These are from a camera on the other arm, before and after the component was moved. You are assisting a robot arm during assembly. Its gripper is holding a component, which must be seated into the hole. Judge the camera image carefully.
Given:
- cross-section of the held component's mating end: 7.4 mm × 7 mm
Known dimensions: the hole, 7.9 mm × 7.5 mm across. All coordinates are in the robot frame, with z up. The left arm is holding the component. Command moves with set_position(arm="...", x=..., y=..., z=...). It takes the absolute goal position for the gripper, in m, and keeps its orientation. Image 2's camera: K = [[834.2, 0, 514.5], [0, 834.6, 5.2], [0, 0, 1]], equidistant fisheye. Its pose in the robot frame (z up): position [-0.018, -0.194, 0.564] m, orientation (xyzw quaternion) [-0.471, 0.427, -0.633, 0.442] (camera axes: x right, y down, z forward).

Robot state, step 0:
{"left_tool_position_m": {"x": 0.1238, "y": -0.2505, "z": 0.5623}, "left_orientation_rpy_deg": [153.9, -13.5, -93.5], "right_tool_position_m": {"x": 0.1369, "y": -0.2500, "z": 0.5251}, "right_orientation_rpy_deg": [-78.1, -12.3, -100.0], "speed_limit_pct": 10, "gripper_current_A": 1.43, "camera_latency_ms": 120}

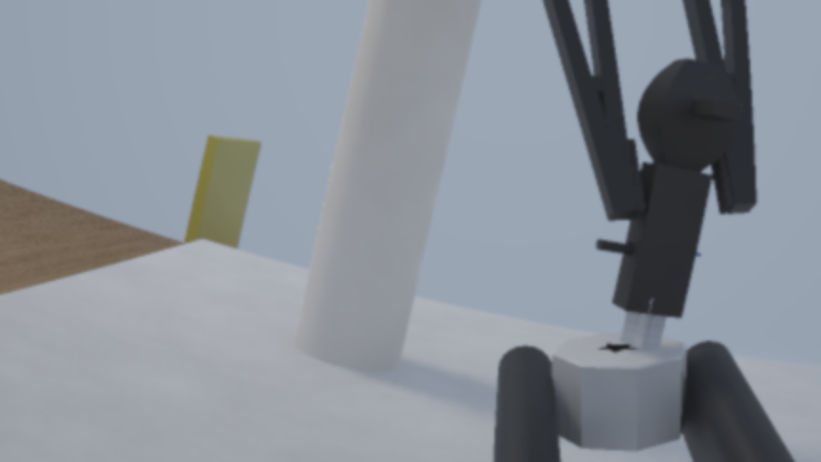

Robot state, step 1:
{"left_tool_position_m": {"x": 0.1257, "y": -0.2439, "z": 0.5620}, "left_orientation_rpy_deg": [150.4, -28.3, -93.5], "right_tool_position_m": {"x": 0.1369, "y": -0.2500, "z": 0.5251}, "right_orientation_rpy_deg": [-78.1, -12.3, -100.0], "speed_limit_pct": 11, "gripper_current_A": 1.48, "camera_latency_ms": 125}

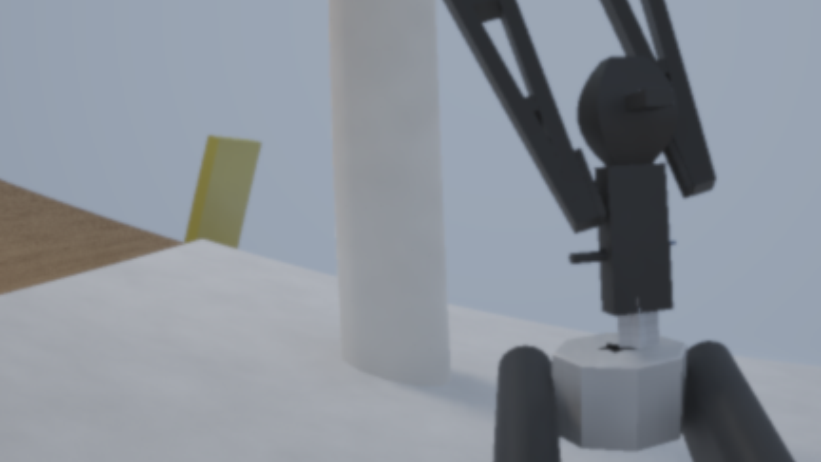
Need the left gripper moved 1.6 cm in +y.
set_position(arm="left", x=0.1257, y=-0.2279, z=0.5620)
